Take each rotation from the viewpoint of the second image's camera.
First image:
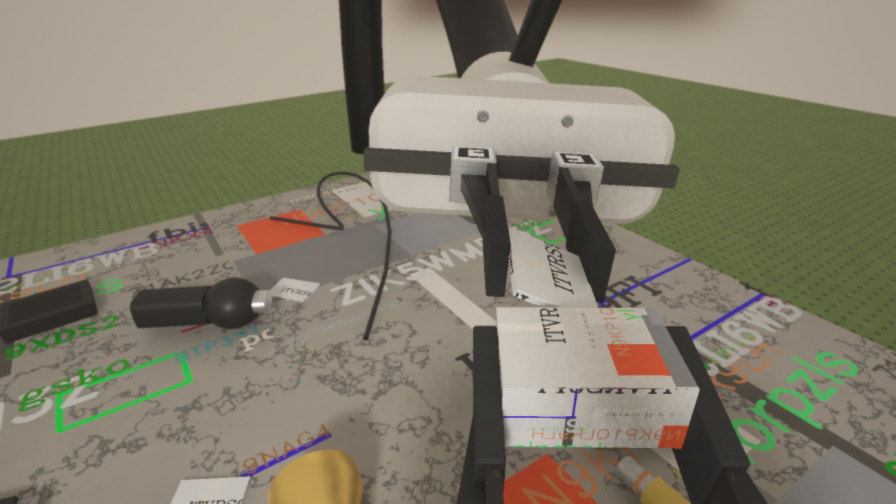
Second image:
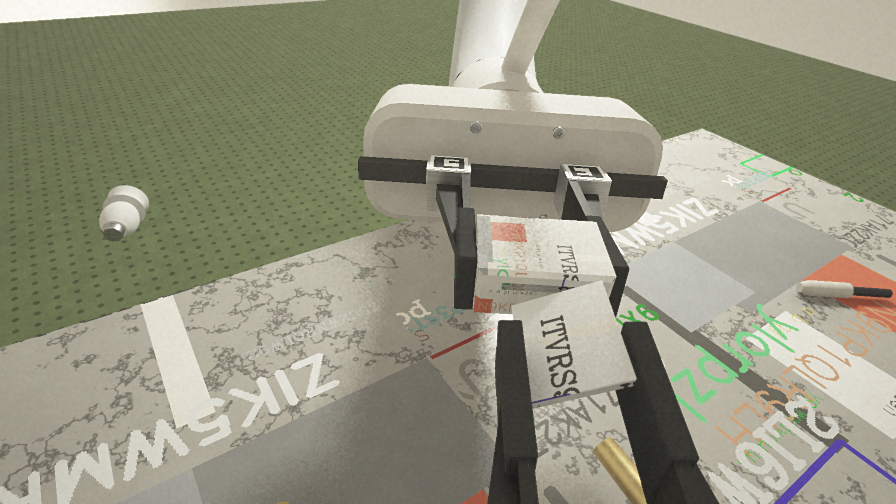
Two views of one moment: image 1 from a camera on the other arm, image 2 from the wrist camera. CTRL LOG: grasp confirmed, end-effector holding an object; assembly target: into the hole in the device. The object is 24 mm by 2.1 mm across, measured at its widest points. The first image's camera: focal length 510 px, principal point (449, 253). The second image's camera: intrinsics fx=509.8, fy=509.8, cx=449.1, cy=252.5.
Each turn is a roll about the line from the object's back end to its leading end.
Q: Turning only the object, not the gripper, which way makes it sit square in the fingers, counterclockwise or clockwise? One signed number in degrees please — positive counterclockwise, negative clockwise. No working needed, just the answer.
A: -22
